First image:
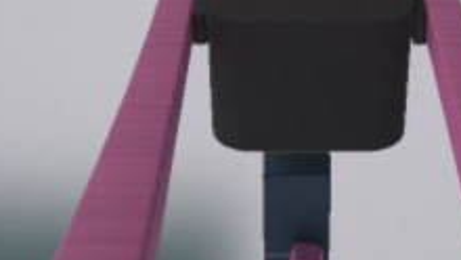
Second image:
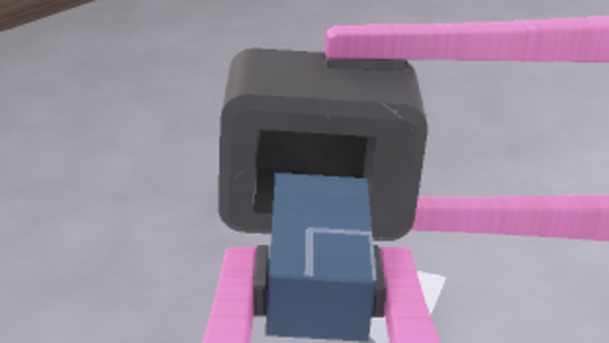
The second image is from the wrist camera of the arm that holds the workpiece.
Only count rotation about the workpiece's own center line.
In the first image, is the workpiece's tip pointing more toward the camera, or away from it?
toward
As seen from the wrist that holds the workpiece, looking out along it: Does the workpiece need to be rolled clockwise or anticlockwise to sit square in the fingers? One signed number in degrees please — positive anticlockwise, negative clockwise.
3.5
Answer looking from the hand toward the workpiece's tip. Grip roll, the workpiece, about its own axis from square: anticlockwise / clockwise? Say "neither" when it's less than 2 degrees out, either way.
clockwise
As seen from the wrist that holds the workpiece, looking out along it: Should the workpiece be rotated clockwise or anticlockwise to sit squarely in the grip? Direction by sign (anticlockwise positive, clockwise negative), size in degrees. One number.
3.5
